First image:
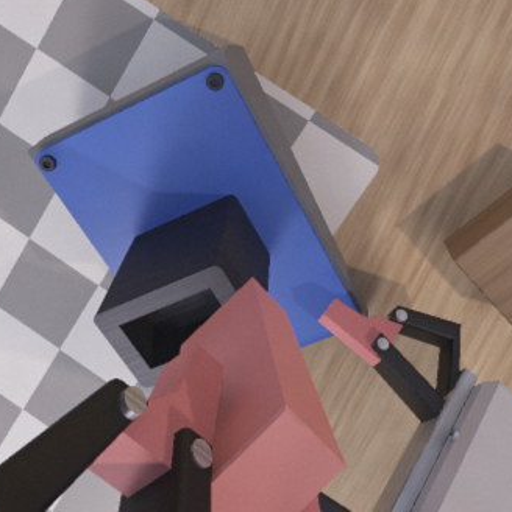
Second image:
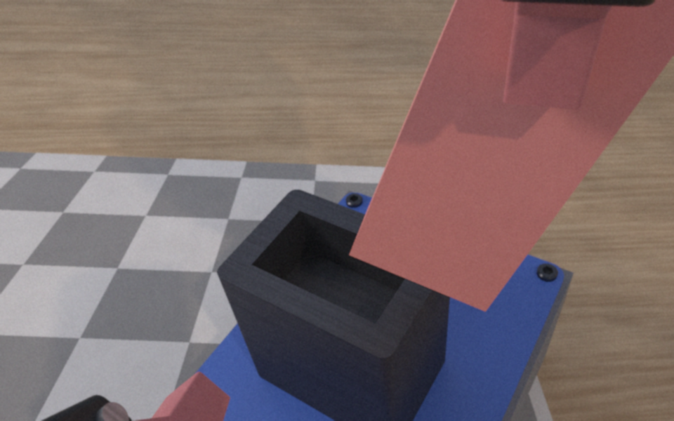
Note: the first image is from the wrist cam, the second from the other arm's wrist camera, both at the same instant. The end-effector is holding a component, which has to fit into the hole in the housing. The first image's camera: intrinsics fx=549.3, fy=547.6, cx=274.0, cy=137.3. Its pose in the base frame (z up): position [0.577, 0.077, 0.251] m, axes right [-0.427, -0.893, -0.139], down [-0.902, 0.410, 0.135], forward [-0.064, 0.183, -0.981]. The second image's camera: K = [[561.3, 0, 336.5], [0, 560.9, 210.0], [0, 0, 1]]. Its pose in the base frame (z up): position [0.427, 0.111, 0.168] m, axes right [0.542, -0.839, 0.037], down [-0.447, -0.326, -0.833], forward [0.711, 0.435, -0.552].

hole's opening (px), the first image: [179, 330]
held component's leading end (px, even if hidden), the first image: [233, 327]
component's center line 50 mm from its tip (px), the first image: [242, 408]
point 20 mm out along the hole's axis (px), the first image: [167, 374]
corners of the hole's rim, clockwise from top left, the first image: [118, 325], [210, 287], [240, 334], [150, 369]
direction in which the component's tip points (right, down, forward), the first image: [-0.11, -0.02, 0.99]
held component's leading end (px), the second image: [422, 260]
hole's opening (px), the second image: [333, 261]
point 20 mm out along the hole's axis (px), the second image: [324, 205]
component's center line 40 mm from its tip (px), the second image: [507, 106]
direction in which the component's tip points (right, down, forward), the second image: [-0.27, 0.71, 0.65]
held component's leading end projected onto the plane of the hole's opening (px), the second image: [421, 293]
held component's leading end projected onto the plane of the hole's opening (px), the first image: [237, 302]
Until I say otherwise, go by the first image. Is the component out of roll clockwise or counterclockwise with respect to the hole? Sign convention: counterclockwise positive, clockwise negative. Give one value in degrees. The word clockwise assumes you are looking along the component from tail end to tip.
+15.5
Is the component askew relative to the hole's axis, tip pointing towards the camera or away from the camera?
away
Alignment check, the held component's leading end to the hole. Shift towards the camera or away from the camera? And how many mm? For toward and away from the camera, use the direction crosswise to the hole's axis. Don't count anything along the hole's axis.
away, 15.9 mm
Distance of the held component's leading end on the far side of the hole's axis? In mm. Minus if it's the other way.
-15.9
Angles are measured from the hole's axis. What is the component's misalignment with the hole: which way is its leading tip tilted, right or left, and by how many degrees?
Left, 3.5 degrees
